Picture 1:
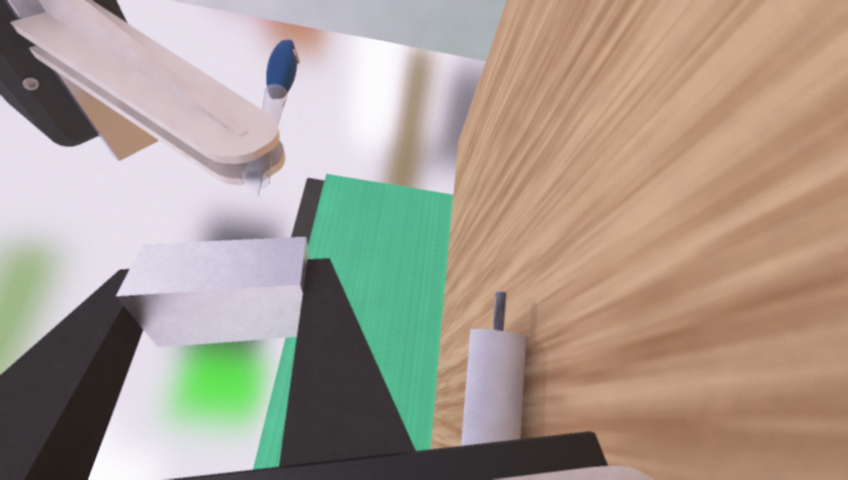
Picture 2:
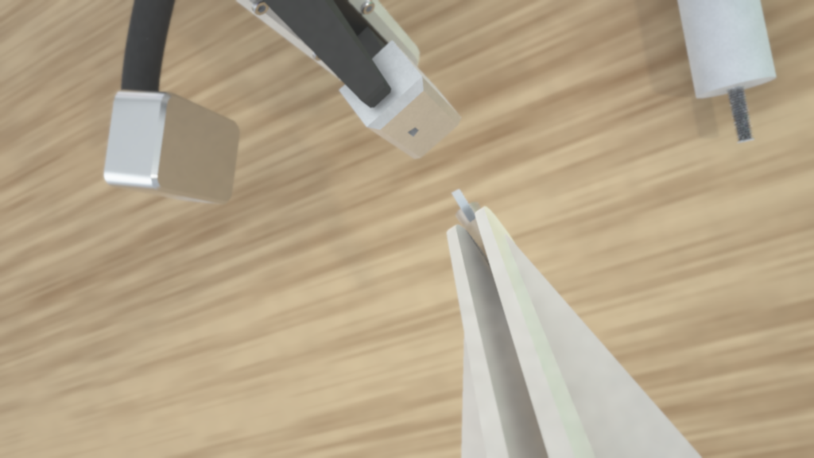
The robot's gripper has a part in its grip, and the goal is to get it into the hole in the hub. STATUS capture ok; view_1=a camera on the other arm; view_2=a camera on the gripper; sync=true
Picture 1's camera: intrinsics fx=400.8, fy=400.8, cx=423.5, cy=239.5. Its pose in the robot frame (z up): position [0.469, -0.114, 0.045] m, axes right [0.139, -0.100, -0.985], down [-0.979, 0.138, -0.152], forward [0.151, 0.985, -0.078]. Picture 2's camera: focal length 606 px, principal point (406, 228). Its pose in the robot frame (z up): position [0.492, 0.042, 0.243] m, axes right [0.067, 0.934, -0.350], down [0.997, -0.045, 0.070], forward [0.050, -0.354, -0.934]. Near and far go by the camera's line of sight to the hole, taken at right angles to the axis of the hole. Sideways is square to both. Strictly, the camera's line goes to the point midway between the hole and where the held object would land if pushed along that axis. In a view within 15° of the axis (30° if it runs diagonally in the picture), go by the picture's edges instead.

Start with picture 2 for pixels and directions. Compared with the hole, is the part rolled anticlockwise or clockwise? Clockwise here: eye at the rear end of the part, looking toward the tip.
Clockwise
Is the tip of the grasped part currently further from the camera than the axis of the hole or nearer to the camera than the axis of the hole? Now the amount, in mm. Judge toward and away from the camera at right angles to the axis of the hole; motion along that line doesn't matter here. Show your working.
Picture 2: tip at (456, 192), hole at (413, 131)
Picture 1: tip at (251, 194), hole at (230, 255)
Let g be the gap along the axis, d the offset away from picture 2's camera, and s the offset to the right in picture 2
s ≈ -1.0 mm
In picture 2 it looks 19.8 mm out along the axis: 0.9 g + 0.44 d = 19.8
In picture 1 it looks 0.8 mm across the axis (right is positive): 0.85 d + 0.52 s = 0.8
Solving: g = 21.2 mm, d = 1.6 mm
Answer: Further, 1.6 mm
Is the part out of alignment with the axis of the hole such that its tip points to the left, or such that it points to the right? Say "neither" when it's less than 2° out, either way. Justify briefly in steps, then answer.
Tip at (456, 192)
10 mm back along its center line: (475, 223)
If it were straight, that would be at (478, 220)
The difference has a component of 4.4 px to the left
At about 3.8 px/mm, that's 4.4 / 3.8 = 1.2 mm
Its rear end leans asin(1.2 / 10) = 7° that way, so its tip points to the right
Answer: Right
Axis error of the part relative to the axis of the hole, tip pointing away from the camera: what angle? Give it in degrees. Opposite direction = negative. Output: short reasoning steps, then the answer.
Tip at (456, 192)
10 mm back along its center line: (475, 223)
If it were straight, that would be at (478, 220)
The difference has a component of 0.4 px further from the camera
At about 1.05 px/mm, that's 0.4 / 1.05 = 0.4 mm
Its rear end leans asin(0.4 / 10) = 2° that way, so its tip points nearer to the camera
Answer: -2
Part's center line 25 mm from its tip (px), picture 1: (265, 137)
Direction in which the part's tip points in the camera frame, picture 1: [0.09, 0.79, -0.61]
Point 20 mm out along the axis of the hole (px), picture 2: (455, 184)
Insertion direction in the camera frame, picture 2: [-0.55, -0.76, 0.33]
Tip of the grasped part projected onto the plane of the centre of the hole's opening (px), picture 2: (412, 135)
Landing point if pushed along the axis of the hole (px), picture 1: (235, 251)
